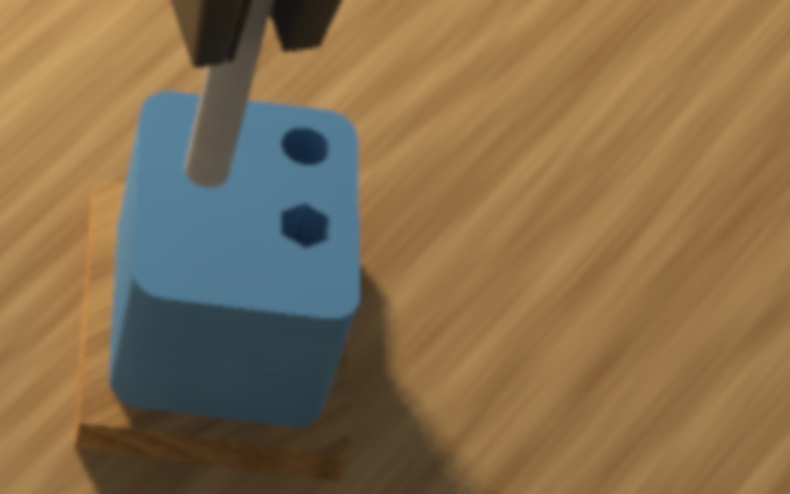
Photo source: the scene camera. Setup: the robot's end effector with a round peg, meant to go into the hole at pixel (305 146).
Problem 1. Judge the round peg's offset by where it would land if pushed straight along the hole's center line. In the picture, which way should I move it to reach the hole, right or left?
right
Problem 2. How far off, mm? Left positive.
16 mm
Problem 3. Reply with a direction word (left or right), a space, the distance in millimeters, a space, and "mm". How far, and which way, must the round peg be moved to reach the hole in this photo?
right 16 mm
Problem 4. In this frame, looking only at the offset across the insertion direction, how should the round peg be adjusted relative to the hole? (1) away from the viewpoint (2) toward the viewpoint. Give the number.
1
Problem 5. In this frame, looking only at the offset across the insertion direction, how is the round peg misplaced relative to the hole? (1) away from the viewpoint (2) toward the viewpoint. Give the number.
2
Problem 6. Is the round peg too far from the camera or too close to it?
Too close to the camera, by 25 mm.
